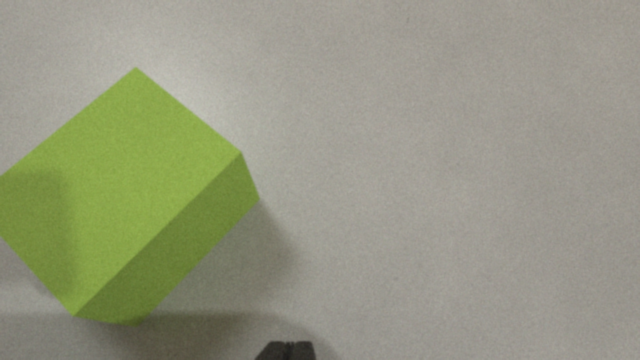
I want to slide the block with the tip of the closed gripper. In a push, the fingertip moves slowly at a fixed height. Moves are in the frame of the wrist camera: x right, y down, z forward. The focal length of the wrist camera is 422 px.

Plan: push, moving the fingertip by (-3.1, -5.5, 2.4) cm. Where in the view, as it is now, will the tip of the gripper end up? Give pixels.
(205, 168)

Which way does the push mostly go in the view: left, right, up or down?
up

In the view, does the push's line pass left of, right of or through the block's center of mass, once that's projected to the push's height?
Right of it

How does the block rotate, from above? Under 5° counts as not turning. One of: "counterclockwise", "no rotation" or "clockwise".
counterclockwise

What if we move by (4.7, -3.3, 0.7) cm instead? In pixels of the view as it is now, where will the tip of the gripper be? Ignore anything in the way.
(445, 239)
